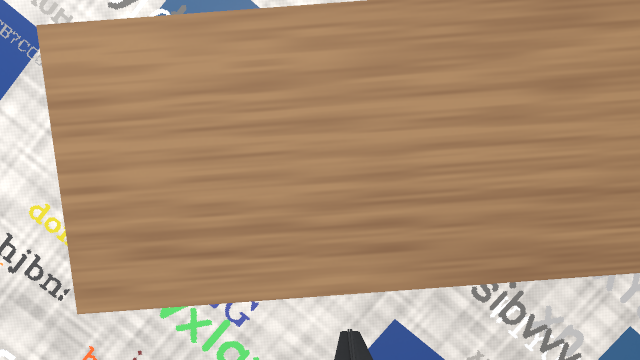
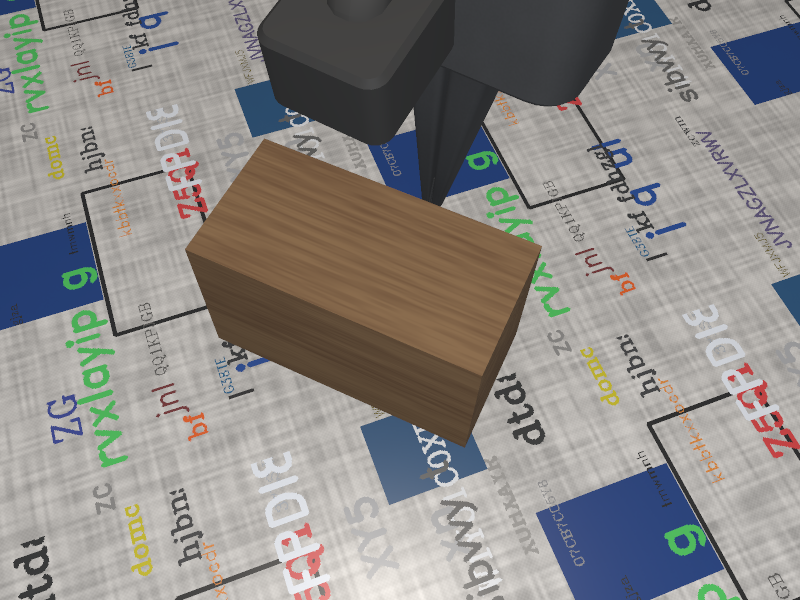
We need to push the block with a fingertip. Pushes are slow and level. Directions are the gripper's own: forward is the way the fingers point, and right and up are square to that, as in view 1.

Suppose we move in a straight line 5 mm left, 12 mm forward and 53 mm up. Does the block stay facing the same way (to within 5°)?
Yes
